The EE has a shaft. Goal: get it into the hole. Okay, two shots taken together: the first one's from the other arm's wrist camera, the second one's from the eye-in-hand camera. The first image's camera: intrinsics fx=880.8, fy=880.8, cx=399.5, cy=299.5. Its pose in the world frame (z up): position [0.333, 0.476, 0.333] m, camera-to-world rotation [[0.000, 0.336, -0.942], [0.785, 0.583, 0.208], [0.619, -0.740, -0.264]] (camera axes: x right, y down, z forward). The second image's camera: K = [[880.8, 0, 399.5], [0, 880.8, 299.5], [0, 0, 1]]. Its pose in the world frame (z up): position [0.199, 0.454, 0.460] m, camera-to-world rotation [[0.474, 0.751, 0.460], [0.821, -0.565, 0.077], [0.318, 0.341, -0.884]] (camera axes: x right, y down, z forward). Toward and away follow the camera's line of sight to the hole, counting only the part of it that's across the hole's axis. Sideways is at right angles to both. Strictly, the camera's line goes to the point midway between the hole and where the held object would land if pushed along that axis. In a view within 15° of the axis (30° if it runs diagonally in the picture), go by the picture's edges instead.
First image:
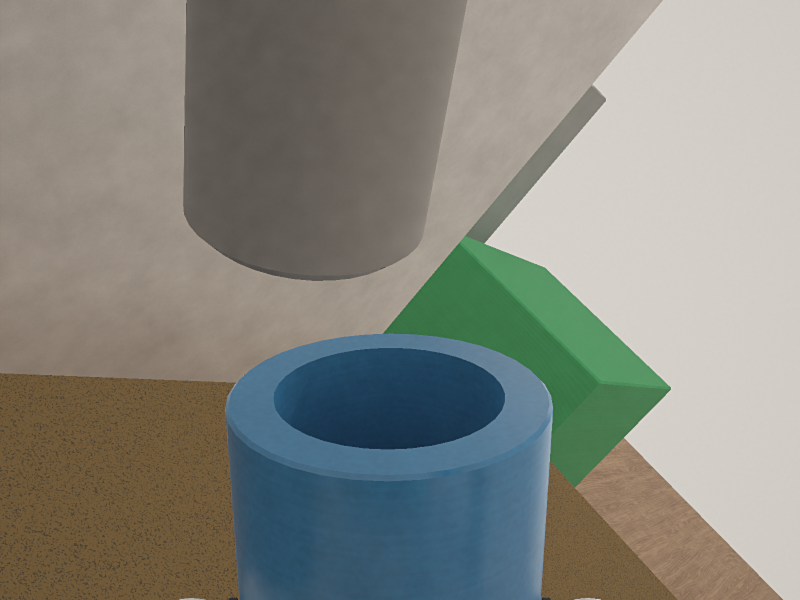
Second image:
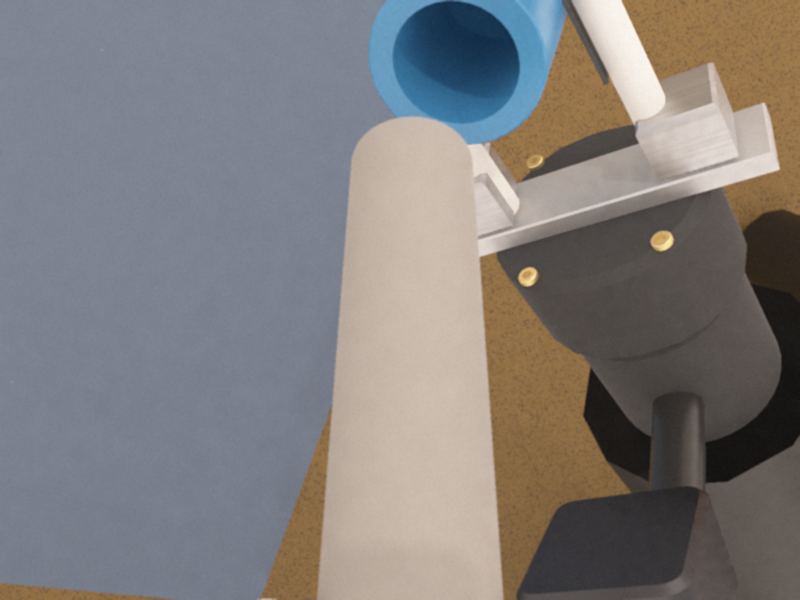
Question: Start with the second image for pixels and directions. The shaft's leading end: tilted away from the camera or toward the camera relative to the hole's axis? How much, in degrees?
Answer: Toward, 2°
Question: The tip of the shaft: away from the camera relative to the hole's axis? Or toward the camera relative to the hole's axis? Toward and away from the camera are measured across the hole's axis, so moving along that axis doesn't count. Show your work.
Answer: The second image: leading end at (412, 162), hole at (455, 64)
The first image: leading end at (304, 224), hole at (389, 392)
Let g be the gap along the axis, d the offset away from the second image's camera, and s the offset to the right in the second image
s ≈ 0.9 mm
In the second image it looks 18.5 mm out along the axis: 0.45 g + 0.89 d - 0.01 s = 18.5
In the first image it looks 15.4 mm out along the axis: 0.9 g - 0.26 d - 0.34 s = 15.4
Solving: g = 20.5 mm, d = 10.4 mm
Final answer: Away
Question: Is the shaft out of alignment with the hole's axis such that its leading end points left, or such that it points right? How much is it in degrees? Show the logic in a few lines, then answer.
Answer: Leading end at (412, 162)
50 mm back along its center line: (411, 383)
If it were straight, that would be at (322, 343)
The difference has a component of 98.3 px right
At about 7.11 px/mm, that's 98.3 / 7.11 = 13.8 mm
Its back end leans asin(13.8 / 50) = 16° that way, so its leading end points left
Final answer: Left, 16°
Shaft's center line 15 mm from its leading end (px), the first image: (321, 66)
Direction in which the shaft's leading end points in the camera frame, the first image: [-0.15, 0.83, 0.54]
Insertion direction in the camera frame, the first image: [0.00, 0.94, 0.34]
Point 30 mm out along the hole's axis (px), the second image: (416, 141)
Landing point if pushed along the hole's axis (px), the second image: (437, 110)
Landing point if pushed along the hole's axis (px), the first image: (312, 423)
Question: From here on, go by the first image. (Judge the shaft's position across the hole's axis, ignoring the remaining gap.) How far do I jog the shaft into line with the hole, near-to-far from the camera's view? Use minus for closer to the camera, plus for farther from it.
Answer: +6.6 mm
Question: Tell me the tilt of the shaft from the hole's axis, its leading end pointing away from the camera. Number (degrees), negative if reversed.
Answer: 14
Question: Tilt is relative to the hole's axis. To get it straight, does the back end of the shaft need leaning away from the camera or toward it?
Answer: Away from the camera
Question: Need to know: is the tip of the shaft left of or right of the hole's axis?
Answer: Left
